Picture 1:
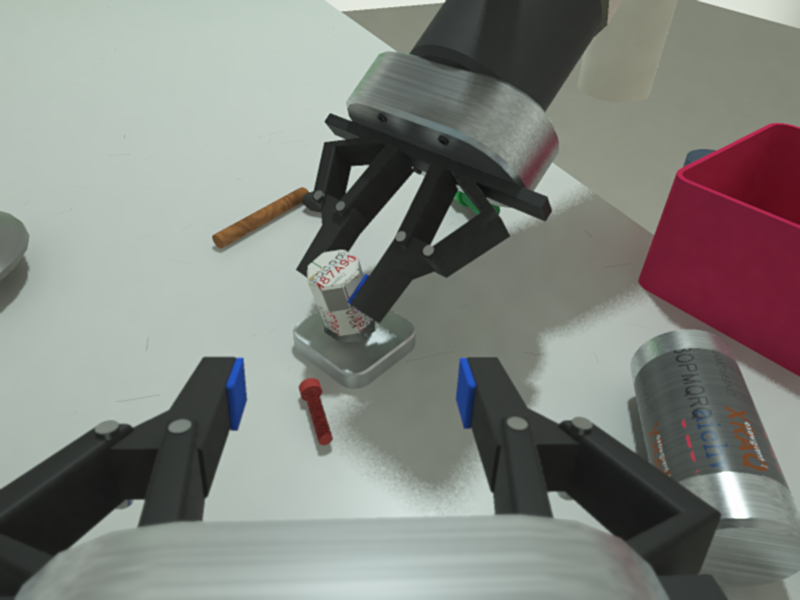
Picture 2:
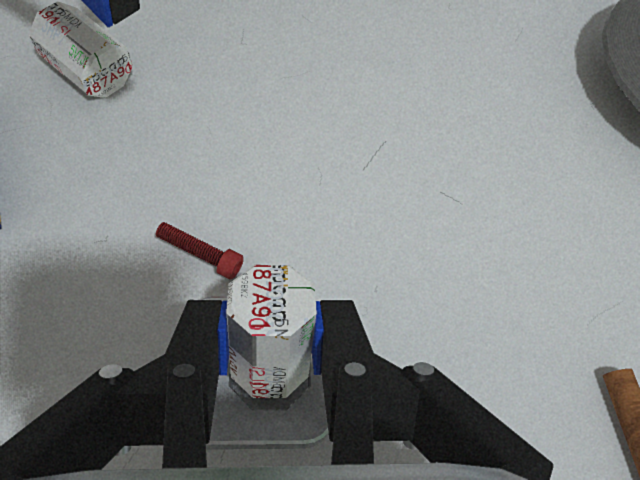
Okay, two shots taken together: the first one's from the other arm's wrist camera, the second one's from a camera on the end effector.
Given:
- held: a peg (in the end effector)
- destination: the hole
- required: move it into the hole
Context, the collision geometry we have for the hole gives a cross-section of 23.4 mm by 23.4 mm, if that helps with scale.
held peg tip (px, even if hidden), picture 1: (350, 317)
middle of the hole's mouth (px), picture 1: (350, 323)
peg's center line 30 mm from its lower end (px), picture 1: (334, 273)
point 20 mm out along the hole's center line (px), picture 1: (348, 290)
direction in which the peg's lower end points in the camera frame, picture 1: [0.15, 0.64, 0.75]
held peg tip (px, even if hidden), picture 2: (270, 365)
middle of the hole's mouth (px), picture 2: (270, 369)
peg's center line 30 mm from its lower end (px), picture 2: (271, 304)
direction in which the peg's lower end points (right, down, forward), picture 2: [-0.08, 0.67, 0.74]
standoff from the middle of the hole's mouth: 4.3 mm
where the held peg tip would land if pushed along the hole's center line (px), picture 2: (269, 369)
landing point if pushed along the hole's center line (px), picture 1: (350, 323)
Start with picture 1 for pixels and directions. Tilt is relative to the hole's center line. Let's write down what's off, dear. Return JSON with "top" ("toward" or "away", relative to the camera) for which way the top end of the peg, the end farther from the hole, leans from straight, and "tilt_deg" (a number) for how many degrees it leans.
{"top": "toward", "tilt_deg": 9}
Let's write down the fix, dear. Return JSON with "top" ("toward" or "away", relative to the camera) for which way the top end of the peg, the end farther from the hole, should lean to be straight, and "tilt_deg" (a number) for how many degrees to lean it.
{"top": "away", "tilt_deg": 9}
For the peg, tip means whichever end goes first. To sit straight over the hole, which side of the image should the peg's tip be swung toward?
Left
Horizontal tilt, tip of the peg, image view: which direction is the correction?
Left
